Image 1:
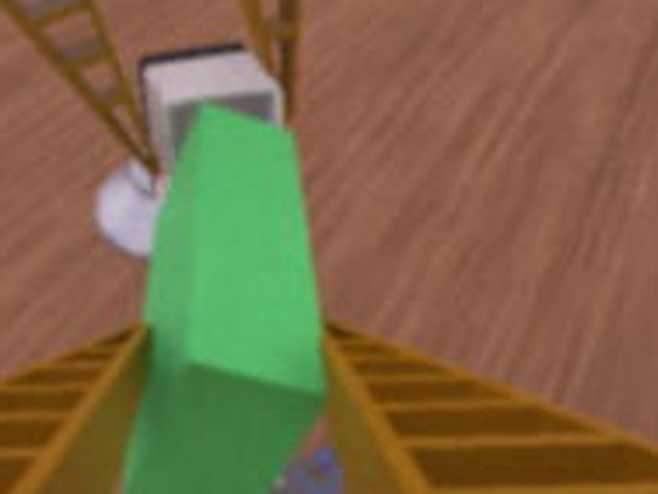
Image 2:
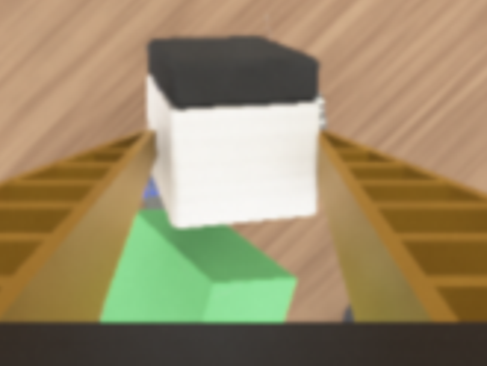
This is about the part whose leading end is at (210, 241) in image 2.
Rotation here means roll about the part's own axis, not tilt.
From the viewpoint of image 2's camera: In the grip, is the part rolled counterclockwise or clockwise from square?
Counterclockwise

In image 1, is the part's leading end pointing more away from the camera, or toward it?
Away
